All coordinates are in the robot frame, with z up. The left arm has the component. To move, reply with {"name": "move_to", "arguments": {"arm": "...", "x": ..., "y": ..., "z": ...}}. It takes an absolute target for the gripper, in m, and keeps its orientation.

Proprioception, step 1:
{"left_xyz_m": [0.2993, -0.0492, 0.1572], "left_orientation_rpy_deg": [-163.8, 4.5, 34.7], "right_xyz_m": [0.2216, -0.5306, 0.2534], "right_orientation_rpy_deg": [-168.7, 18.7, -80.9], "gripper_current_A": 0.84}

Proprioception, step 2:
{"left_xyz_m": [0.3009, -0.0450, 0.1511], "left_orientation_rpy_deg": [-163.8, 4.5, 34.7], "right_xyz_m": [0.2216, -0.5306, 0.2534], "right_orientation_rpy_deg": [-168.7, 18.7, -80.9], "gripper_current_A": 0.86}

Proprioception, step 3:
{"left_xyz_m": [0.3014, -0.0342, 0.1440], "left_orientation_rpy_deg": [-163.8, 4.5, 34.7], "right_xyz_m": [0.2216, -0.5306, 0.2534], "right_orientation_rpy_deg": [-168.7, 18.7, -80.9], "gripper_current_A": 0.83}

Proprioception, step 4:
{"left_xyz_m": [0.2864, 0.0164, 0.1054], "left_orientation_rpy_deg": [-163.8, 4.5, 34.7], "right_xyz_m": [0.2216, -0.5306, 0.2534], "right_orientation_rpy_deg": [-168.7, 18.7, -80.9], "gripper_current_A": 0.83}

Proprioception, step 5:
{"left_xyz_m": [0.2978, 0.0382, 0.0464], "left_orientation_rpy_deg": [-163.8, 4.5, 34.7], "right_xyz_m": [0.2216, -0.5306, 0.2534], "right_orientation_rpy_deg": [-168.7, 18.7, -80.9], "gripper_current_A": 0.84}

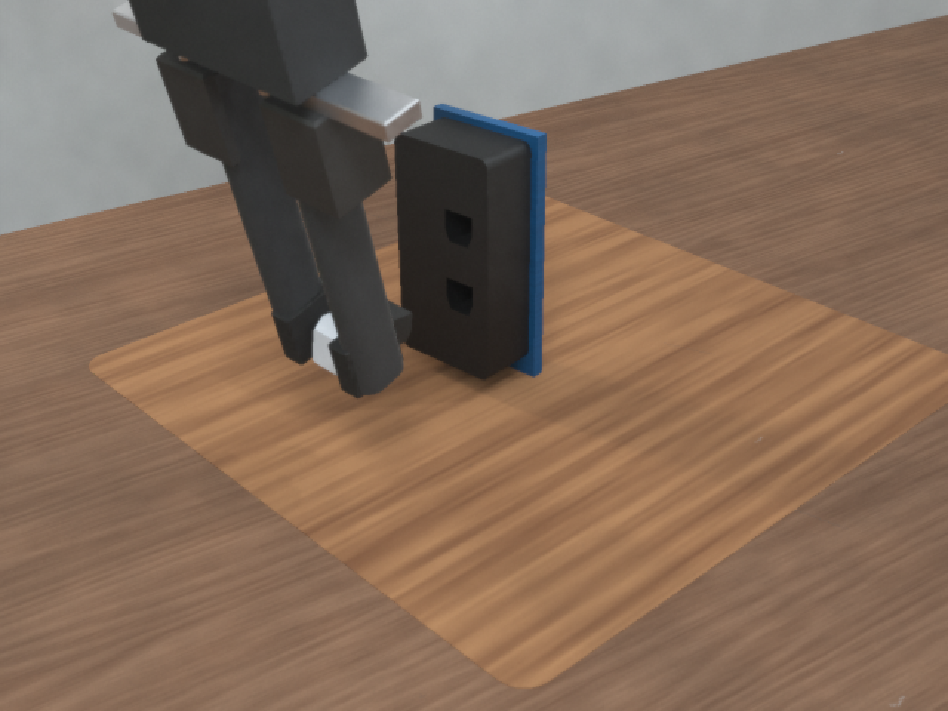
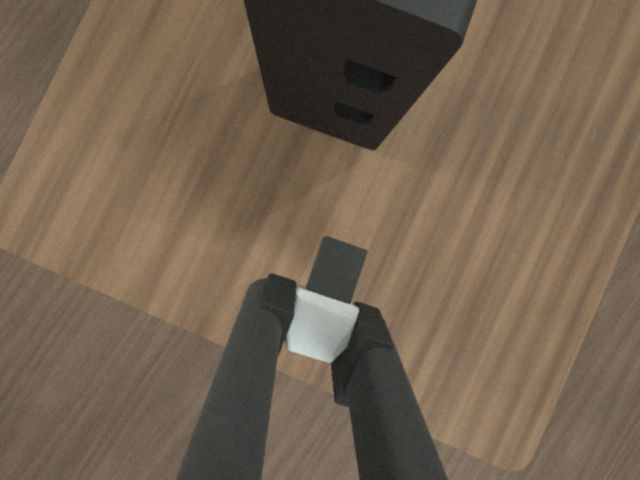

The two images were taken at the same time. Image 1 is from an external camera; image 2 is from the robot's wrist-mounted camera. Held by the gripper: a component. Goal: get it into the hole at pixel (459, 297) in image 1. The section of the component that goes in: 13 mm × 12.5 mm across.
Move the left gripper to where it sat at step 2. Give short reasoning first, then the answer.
Now at [0.2978, 0.0382, 0.0464]
Move by [0.0031, -0.0832, 0.1047]
x: 0.2978 + 0.0031 = 0.3009
y: 0.0382 - 0.0832 = -0.0450
z: 0.0464 + 0.1047 = 0.1511
So: {"name": "move_to", "arguments": {"arm": "left", "x": 0.3009, "y": -0.0450, "z": 0.1511}}
